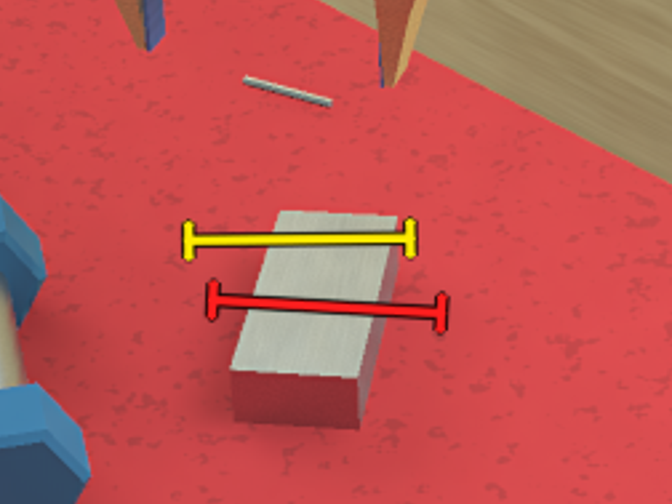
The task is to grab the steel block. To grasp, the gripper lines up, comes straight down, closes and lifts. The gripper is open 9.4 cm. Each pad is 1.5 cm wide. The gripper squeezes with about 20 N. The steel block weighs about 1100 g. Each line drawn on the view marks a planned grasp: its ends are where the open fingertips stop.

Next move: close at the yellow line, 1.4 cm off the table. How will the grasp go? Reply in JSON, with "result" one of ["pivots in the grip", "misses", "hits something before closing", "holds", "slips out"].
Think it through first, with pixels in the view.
Open fingertips: [188, 240] and [410, 238]
Way in: clear.
The fingers overlap it by 1.1 cm from their tips.
Width at the pads: 4.9 cm
Once gripped, the pads press on it head-on.
Weight: about 1100 g
Center of mass: [318, 315], 5.4 cm horizontally from the middle of where it's gripped
That's more twist than the pads can resist.
Answer: {"result": "pivots in the grip"}
